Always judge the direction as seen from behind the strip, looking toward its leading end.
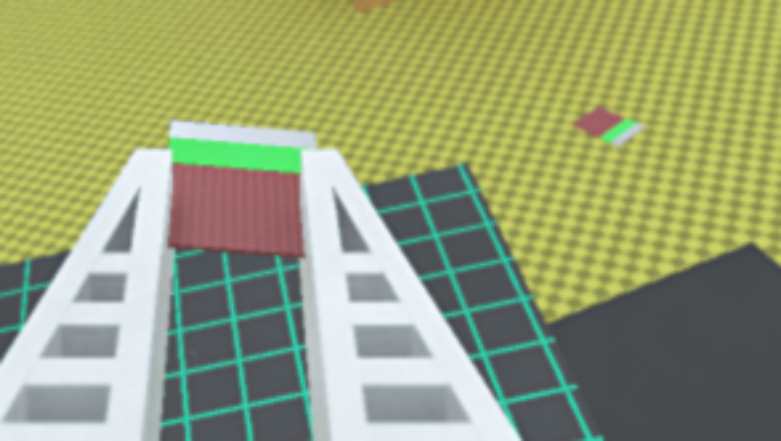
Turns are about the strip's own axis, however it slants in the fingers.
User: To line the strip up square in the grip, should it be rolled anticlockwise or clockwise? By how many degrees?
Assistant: 6° anticlockwise
